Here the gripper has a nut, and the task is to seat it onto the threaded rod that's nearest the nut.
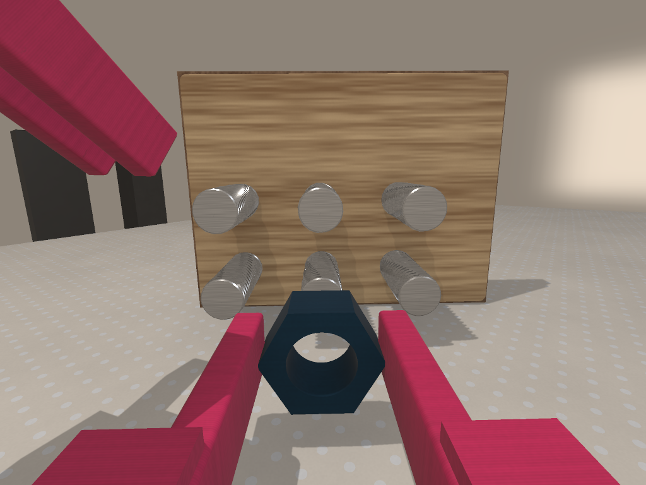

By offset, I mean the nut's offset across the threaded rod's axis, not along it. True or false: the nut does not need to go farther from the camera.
False
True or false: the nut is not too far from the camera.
True
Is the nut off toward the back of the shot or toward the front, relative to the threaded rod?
Toward the front
